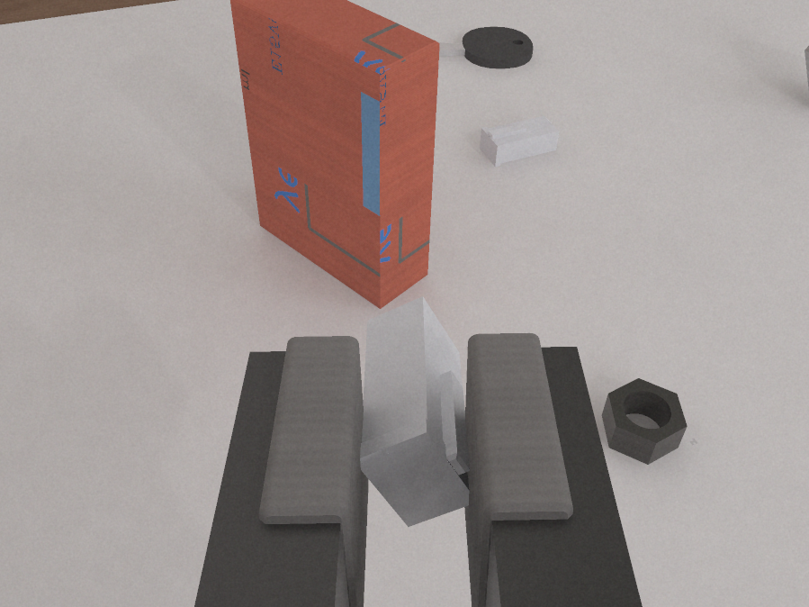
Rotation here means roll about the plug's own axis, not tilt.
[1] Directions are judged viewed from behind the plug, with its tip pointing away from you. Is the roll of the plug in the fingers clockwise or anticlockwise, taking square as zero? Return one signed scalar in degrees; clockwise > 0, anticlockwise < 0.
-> -27
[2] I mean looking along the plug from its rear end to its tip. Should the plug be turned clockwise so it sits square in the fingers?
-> Yes
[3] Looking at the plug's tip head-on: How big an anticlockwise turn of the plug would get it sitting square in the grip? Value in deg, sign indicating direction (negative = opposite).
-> 27
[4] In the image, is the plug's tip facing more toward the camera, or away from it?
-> Away
